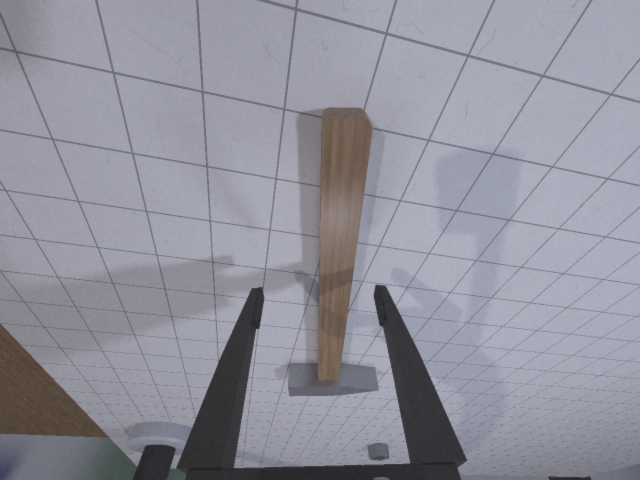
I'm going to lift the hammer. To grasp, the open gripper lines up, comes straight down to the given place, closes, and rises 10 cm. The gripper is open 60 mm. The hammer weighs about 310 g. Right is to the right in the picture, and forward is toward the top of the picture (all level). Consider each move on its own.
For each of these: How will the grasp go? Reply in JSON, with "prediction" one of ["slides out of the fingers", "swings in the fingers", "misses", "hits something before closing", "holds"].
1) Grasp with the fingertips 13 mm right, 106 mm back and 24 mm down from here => {"prediction": "holds"}
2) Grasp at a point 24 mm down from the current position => {"prediction": "swings in the fingers"}
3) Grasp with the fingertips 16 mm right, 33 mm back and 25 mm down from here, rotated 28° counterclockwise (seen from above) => {"prediction": "swings in the fingers"}
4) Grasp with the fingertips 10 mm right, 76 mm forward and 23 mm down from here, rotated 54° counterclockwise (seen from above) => {"prediction": "slides out of the fingers"}
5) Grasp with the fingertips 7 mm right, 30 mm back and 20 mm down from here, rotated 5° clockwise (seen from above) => {"prediction": "swings in the fingers"}
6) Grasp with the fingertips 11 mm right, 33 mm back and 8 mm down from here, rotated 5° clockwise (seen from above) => {"prediction": "misses"}
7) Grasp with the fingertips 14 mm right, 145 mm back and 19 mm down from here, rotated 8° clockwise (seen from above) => {"prediction": "holds"}
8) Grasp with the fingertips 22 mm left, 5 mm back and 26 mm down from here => {"prediction": "hits something before closing"}
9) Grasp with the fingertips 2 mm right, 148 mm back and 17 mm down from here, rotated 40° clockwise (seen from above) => {"prediction": "hits something before closing"}
